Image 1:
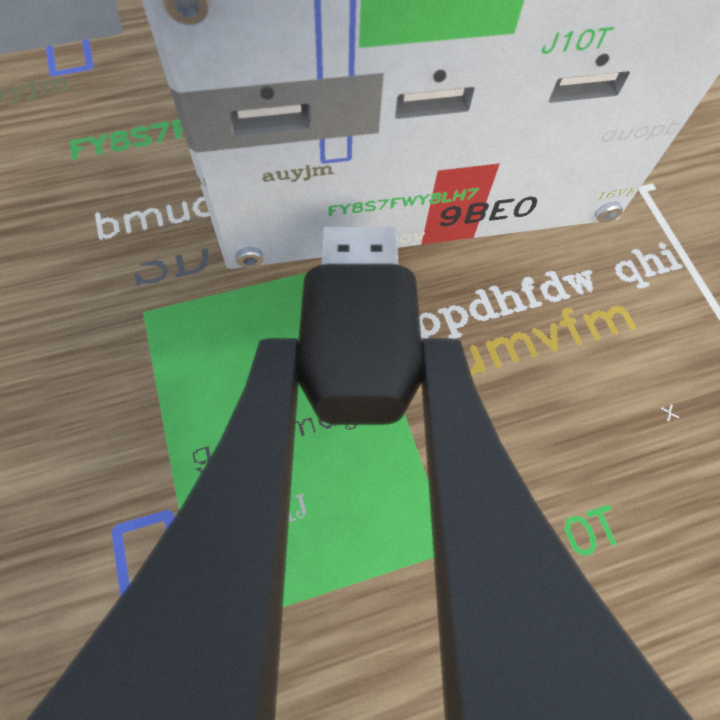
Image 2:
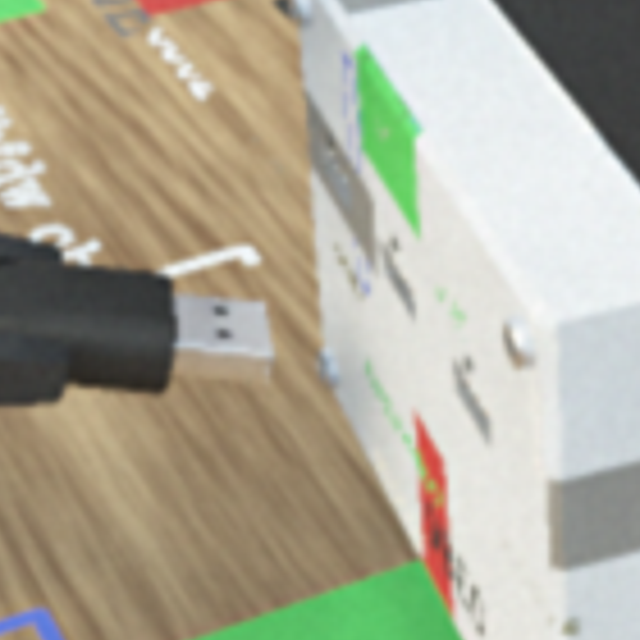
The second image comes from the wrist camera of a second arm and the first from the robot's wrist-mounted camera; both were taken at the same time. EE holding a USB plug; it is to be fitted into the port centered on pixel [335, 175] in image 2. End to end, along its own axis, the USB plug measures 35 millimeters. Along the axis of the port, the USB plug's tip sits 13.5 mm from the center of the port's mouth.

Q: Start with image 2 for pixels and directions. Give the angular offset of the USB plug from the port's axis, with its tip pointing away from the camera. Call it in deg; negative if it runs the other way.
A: 0
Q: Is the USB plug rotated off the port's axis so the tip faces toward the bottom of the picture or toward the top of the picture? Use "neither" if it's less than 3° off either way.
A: down
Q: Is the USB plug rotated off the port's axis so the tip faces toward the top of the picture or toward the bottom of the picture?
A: down
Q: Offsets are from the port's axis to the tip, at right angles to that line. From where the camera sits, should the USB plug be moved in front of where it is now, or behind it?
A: behind
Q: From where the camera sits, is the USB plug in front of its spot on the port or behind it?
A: in front
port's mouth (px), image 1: [270, 120]
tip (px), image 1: [359, 236]
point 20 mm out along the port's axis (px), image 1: [287, 225]
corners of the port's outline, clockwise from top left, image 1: [227, 111], [310, 103], [311, 128], [233, 136]
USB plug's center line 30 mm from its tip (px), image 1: [359, 378]
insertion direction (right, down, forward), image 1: [-0.17, -0.90, 0.39]
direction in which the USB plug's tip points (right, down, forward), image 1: [0.00, -0.78, 0.63]
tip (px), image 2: [265, 343]
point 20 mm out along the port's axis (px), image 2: [180, 208]
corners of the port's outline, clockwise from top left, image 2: [319, 135], [348, 182], [350, 216], [322, 168]
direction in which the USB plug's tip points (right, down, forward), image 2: [0.96, 0.14, 0.23]
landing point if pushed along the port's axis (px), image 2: [370, 319]
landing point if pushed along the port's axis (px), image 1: [346, 174]
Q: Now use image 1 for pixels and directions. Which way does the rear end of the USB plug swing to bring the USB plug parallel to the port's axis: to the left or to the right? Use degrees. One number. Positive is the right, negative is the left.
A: 9
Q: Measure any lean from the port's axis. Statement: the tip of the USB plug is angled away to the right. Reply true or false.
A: true
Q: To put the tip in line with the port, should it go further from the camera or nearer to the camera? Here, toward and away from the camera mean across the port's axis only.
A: nearer
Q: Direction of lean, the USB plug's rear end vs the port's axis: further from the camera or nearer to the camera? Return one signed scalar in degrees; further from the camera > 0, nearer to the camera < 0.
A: -16
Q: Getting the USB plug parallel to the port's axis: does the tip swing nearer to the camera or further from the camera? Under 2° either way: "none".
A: nearer
